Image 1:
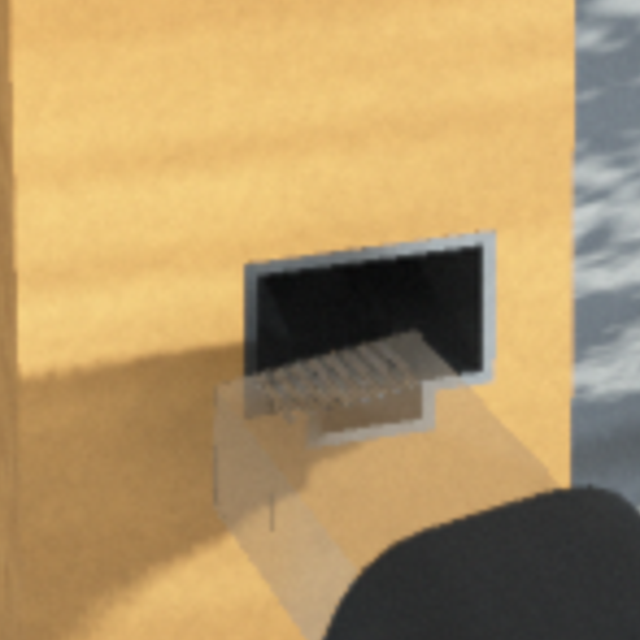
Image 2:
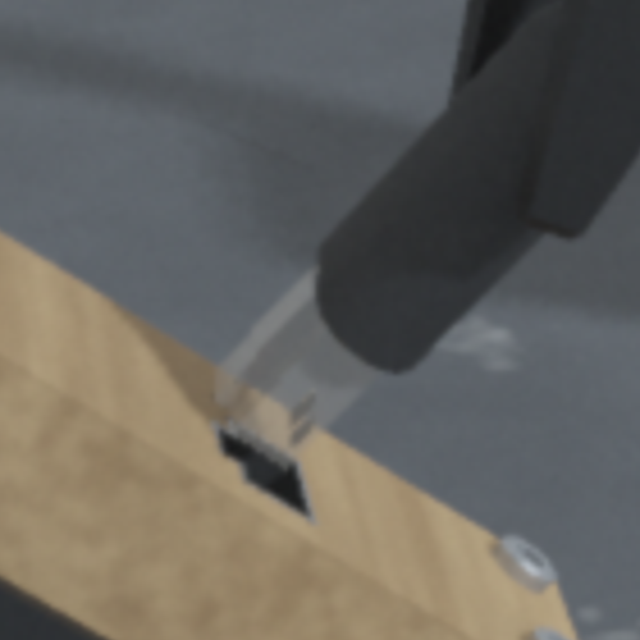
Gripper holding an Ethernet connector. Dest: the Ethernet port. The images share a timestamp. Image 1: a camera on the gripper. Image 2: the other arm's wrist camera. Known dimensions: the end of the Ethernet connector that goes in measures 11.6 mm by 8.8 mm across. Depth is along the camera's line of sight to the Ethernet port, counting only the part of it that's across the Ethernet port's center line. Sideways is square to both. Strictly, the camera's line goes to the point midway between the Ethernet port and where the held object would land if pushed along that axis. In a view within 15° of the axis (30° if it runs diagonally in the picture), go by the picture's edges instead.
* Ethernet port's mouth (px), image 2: (271, 471)
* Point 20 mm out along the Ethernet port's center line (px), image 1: (527, 617)
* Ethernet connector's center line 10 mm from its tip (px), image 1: (421, 546)
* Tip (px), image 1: (314, 415)
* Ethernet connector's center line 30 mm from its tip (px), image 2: (471, 195)
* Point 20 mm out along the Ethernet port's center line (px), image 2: (403, 302)
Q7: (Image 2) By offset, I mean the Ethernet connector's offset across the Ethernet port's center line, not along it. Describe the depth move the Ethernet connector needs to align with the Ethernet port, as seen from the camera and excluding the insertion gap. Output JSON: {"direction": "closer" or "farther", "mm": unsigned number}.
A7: {"direction": "closer", "mm": 2.7}
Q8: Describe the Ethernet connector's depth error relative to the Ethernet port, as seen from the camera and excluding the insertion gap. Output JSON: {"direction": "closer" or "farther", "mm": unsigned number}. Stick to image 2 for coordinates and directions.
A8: {"direction": "farther", "mm": 2.7}
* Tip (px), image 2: (259, 417)
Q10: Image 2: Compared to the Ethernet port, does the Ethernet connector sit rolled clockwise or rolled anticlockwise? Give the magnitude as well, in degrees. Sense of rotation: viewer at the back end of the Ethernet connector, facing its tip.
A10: Clockwise, 1°
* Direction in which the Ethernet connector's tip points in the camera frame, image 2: [-0.55, 0.57, 0.61]
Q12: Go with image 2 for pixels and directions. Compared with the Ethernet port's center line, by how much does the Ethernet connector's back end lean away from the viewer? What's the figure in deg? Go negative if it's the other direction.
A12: -11
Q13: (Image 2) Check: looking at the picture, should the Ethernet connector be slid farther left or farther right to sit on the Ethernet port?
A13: Farther right
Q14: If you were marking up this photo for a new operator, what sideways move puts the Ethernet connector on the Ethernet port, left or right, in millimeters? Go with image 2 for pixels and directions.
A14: Right, 4.0 mm
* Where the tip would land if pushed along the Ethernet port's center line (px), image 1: (298, 382)
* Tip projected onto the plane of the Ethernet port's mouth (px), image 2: (243, 438)
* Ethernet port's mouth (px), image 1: (370, 323)
